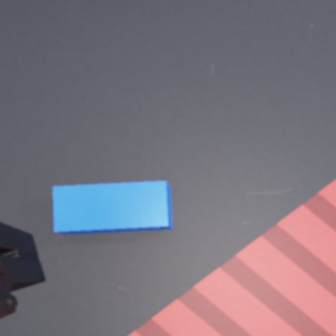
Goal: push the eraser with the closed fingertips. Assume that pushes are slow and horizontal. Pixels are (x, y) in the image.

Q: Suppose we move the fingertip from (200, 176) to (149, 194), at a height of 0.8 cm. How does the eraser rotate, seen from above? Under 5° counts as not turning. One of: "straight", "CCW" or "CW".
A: straight
